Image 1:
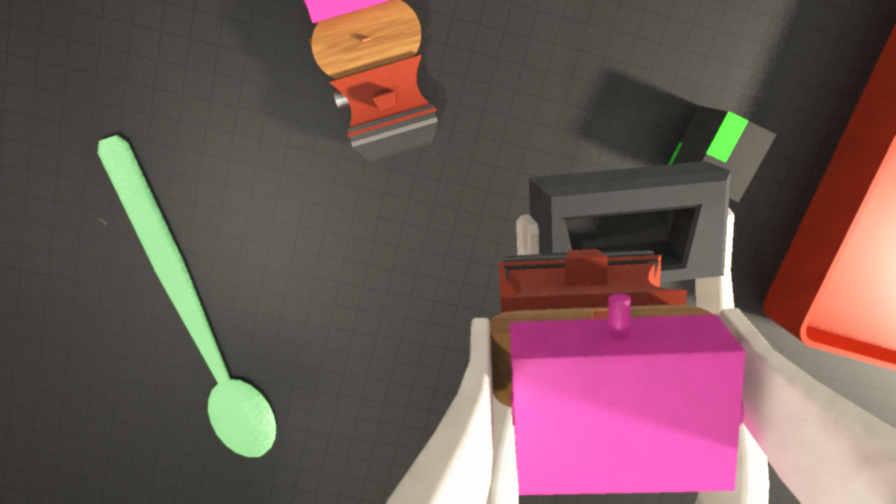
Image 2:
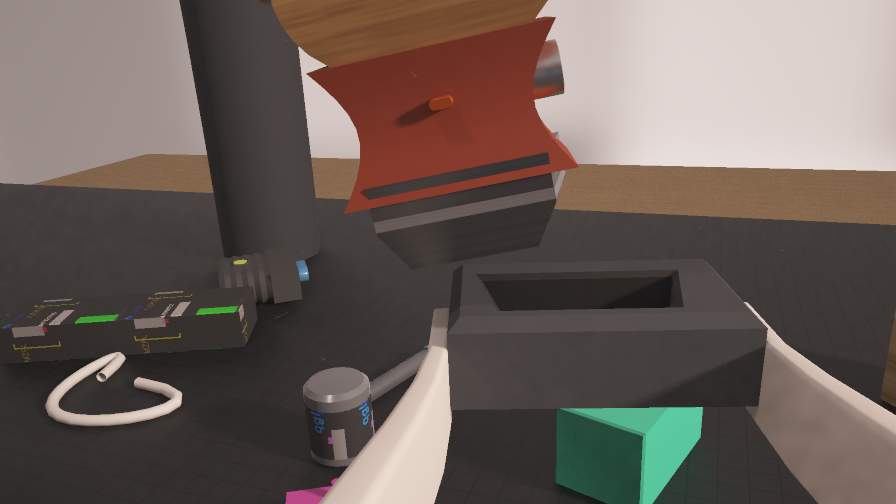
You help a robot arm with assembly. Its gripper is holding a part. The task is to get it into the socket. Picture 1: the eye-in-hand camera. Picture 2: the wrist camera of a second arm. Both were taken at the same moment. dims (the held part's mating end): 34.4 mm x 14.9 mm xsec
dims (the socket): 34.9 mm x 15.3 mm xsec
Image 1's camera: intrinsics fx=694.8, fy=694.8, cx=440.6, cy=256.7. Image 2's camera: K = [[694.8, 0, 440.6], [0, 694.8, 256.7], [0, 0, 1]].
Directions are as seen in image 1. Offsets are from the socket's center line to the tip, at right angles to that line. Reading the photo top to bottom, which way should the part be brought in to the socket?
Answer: Toward the top
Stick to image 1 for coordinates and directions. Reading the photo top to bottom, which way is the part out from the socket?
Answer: Toward the bottom
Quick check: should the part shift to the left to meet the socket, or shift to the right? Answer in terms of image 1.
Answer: It should shift to the right.
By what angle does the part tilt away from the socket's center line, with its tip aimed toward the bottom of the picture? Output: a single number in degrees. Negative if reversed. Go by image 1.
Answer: -1
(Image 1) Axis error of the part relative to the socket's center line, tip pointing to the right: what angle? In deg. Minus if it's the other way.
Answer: 10
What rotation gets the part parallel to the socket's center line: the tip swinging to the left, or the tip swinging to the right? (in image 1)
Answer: left
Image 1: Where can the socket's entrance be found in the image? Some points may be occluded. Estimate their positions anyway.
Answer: (631, 243)
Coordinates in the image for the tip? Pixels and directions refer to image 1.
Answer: (573, 273)
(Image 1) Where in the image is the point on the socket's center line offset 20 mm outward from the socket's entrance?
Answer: (663, 267)
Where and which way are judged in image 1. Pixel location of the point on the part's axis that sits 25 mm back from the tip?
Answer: (587, 313)
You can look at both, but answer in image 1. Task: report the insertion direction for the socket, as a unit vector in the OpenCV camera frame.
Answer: [-0.11, -0.30, 0.95]
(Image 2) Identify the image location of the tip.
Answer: (475, 247)
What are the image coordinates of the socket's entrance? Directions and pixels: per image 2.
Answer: (582, 289)
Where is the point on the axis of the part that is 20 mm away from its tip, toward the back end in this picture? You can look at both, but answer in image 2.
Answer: (450, 130)
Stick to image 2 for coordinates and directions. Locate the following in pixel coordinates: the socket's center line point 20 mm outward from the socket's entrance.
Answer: (584, 176)
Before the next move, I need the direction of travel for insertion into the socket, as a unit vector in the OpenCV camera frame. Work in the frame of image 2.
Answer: [0.04, 0.94, 0.33]
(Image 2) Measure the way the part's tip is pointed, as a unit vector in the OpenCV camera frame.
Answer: [0.21, 0.92, 0.32]
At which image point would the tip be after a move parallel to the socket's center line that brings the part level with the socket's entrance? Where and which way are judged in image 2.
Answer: (476, 298)
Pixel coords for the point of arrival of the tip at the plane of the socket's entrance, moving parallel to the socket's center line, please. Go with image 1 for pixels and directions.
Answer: (562, 261)
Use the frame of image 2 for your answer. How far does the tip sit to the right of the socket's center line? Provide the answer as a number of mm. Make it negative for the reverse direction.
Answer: -18.1
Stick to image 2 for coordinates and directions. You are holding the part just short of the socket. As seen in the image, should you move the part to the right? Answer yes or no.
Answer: Yes
